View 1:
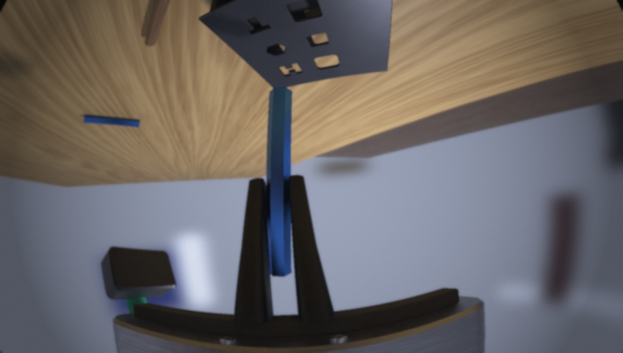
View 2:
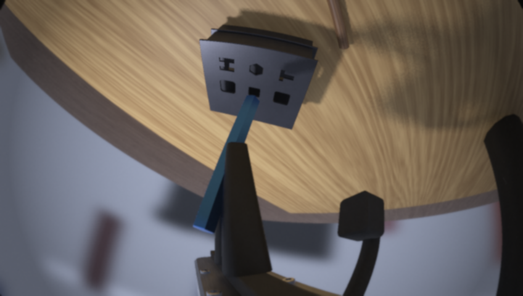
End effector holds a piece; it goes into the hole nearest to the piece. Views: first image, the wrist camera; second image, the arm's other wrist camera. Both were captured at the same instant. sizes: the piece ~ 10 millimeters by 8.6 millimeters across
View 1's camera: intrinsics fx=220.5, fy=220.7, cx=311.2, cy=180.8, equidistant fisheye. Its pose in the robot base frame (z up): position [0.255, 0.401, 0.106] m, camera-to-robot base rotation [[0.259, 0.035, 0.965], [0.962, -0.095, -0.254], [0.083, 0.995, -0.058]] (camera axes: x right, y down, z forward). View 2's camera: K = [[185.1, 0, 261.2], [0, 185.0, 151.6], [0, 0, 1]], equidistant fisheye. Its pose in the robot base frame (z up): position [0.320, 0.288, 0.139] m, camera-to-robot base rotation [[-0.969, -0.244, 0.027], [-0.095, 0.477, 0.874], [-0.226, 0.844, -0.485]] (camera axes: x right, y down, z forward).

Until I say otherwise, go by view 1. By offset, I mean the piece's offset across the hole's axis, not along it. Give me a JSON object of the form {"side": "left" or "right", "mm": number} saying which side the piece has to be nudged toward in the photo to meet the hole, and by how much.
{"side": "left", "mm": 1.7}
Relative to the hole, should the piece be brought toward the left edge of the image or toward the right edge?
It should be brought toward the left edge.
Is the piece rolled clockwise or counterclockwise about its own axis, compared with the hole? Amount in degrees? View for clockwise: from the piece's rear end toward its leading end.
Clockwise, 16 degrees
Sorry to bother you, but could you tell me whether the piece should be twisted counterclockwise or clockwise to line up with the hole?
Counterclockwise
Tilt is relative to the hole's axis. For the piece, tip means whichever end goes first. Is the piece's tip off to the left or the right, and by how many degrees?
The right, 5°
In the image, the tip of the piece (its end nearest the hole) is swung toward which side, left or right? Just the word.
right
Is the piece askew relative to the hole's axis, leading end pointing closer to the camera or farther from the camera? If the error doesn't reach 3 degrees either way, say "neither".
neither
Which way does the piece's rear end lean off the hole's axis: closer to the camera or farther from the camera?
Farther
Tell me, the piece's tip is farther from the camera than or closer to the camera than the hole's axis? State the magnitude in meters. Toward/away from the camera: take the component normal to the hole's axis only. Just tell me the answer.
Closer, 0.0055 m
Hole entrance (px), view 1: [275, 50]
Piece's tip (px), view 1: [280, 91]
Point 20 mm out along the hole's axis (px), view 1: [276, 83]
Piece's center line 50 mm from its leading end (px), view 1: [278, 208]
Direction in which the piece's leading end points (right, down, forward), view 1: [0.00, -1.00, 0.03]
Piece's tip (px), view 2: [251, 100]
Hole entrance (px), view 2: [256, 69]
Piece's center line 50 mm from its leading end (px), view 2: [223, 171]
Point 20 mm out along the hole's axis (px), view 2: [248, 87]
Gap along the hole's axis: 0.0270 m
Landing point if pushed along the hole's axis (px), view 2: [262, 75]
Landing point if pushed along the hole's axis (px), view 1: [279, 43]
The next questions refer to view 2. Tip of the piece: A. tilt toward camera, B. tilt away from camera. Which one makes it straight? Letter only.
A
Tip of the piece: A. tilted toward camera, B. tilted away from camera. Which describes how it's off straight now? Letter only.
B
